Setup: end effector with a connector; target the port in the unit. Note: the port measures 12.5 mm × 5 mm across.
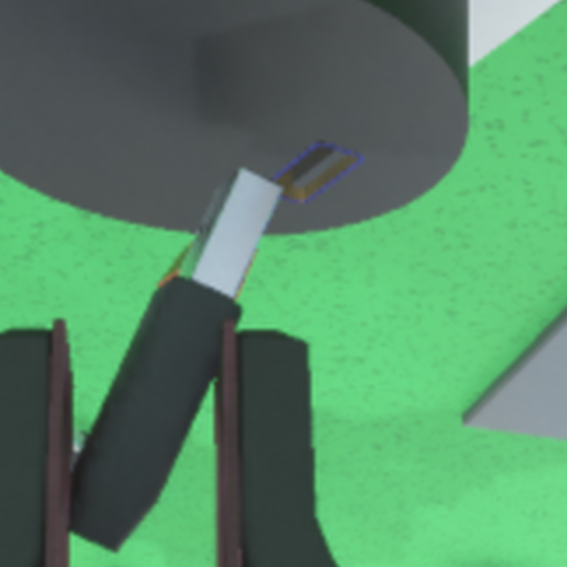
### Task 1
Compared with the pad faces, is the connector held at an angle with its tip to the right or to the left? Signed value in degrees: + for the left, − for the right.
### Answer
-24
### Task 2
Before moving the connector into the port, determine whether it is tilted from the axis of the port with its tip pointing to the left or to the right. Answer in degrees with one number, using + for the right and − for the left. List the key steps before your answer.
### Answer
Tip at (248, 188)
30 mm back along its center line: (121, 467)
If it were straight, that would be at (219, 484)
The difference has a component of 103.1 px to the left
At about 10.8 px/mm, that's 103.1 / 10.8 = 9.5 mm
Its tail end leans asin(9.5 / 30) = 18° that way, so its tip points to the right
Answer: +18
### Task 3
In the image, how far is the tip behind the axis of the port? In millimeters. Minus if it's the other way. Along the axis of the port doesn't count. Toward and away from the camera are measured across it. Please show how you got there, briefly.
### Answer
Tip at (248, 188), port at (310, 174)
Gap along the axis ≈ 6.3 mm
Pushed straight in, it lands at (254, 133)
Its miss has a component of 35.8 px toward the viewer
Scale that way ≈ 4.74 px/mm
Offset = 35.8 / 4.74 = 7.6 mm
Answer: -7.6
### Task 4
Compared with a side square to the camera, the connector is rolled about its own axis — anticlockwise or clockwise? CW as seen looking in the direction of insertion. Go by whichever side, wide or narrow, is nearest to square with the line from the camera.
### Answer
clockwise
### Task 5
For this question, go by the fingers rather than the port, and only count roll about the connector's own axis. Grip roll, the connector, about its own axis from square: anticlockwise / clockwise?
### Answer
clockwise
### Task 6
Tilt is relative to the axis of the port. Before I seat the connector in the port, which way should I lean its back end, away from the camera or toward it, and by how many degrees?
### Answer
Toward the camera, by 11 degrees.
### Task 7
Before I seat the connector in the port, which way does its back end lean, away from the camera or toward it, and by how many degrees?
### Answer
Away from the camera, by 11 degrees.
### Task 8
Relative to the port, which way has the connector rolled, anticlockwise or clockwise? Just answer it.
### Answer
anticlockwise
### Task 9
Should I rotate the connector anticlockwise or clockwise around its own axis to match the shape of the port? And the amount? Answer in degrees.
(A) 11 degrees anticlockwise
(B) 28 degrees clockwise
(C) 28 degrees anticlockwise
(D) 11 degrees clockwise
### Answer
D
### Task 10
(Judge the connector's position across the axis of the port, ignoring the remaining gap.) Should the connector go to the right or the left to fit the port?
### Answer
It should go to the right.
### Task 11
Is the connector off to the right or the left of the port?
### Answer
It's off to the left.
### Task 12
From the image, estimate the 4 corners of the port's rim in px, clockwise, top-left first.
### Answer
(262, 189), (319, 143), (362, 158), (302, 202)
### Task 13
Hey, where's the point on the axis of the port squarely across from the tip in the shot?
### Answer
(306, 227)
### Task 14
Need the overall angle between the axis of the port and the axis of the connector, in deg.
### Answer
21
